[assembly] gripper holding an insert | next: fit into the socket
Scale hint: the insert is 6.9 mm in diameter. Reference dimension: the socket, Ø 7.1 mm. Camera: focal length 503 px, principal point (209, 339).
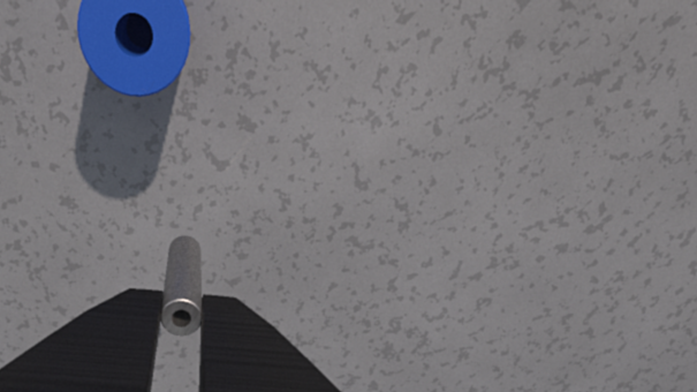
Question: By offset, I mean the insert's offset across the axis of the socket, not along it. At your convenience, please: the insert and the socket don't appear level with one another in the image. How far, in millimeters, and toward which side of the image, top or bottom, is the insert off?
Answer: Toward the bottom, 39.1 mm
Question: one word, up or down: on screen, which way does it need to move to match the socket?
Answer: up
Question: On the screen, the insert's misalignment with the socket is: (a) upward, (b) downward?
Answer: (b) downward
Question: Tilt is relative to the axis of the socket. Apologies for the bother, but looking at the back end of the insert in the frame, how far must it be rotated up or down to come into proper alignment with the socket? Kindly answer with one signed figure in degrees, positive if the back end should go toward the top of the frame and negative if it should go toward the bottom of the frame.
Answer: -3°
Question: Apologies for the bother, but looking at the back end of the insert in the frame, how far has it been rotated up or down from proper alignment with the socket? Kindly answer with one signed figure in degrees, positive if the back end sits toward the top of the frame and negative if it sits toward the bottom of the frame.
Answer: +3°
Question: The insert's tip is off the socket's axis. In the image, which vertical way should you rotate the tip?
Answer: Up
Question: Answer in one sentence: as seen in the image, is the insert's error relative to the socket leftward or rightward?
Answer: Its error is rightward.
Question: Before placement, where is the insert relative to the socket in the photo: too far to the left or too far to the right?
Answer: It's too far to the right.
